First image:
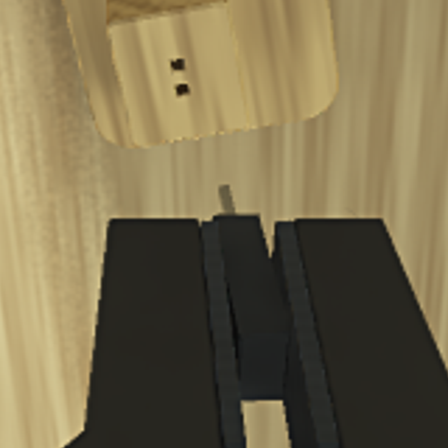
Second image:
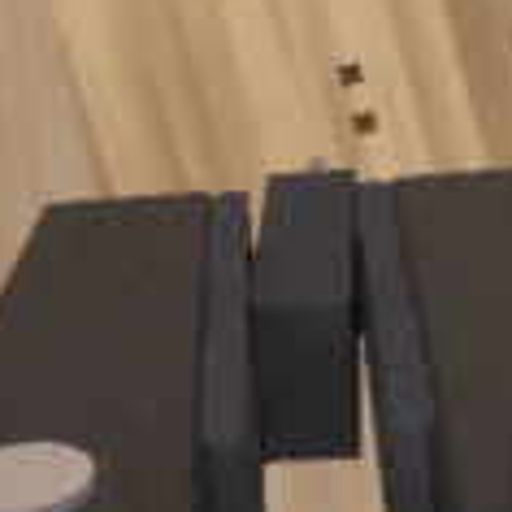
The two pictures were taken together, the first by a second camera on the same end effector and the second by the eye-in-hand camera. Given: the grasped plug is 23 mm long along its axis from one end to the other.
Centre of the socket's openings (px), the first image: [179, 78]
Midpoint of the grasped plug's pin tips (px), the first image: [222, 203]
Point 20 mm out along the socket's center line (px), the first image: [190, 182]
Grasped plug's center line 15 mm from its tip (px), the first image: [246, 303]
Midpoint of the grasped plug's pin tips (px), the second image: [320, 197]
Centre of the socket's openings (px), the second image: [358, 100]
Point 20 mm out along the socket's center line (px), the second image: [377, 201]
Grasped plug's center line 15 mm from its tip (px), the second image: [311, 305]
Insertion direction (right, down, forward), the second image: [-0.07, -0.28, 0.96]
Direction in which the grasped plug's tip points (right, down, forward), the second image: [-0.01, -0.29, 0.96]
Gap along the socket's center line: 21.9 mm
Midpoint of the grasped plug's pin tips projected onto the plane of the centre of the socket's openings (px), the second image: [308, 85]
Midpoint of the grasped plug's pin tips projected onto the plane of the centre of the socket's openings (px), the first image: [207, 87]
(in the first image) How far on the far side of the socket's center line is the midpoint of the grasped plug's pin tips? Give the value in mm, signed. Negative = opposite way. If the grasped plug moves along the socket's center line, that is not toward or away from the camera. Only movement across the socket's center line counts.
1.7
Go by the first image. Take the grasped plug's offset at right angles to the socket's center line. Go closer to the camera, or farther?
Closer.
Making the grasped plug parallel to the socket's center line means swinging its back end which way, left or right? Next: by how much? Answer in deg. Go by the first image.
3.7 deg left
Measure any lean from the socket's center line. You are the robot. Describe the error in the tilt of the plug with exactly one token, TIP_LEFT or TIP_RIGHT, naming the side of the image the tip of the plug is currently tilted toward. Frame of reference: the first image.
TIP_LEFT
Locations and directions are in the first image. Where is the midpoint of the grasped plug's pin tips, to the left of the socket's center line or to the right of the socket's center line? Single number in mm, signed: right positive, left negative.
3.1
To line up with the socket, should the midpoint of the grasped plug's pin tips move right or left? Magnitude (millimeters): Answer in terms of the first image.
3.1 mm left
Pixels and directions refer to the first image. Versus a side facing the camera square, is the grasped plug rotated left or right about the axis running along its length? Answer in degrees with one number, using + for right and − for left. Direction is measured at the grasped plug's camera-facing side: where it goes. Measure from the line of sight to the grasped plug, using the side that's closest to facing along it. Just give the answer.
13.6
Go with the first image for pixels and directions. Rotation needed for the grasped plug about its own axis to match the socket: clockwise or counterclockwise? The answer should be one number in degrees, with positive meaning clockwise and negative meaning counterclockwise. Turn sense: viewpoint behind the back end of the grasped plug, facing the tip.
-11.8
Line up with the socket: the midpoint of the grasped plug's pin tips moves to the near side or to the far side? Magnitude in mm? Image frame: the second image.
1.5 mm to the far side
